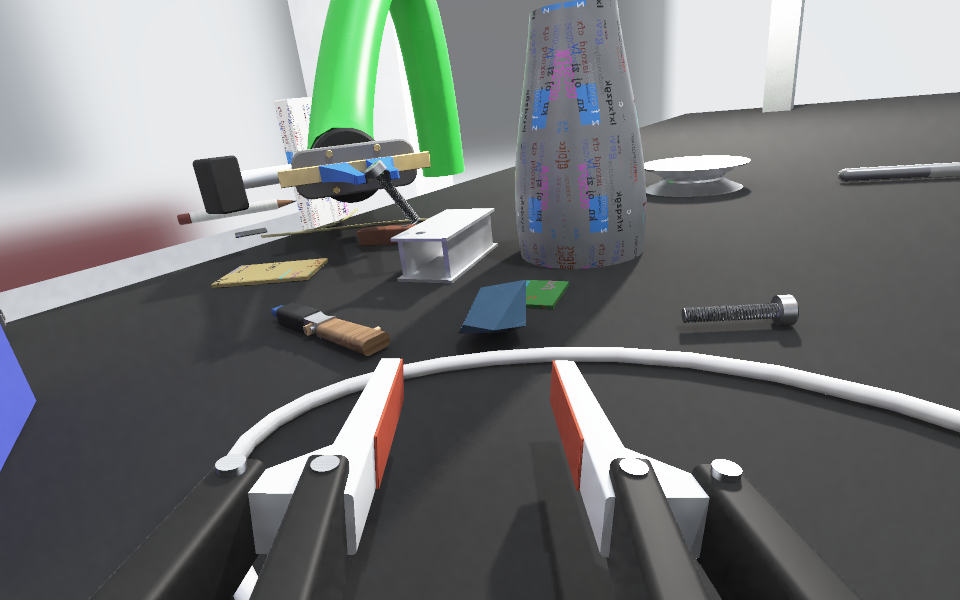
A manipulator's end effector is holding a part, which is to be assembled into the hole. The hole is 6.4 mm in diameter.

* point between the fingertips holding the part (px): (377, 177)
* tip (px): (416, 221)
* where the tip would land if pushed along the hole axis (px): (417, 229)
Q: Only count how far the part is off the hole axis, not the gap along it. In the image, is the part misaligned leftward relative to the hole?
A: Yes
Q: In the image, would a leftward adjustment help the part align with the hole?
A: No
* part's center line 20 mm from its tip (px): (393, 193)
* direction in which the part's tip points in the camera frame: [0.57, 0.71, 0.42]
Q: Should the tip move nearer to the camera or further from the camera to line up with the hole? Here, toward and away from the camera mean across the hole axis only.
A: nearer
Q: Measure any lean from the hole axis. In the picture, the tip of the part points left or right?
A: right
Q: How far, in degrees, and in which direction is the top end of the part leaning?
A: 30° to the left
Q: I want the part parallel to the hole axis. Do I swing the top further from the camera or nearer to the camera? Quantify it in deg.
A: 5° further
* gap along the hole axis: 5.0 mm
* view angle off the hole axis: 77°
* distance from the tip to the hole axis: 9.6 mm
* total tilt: 30°
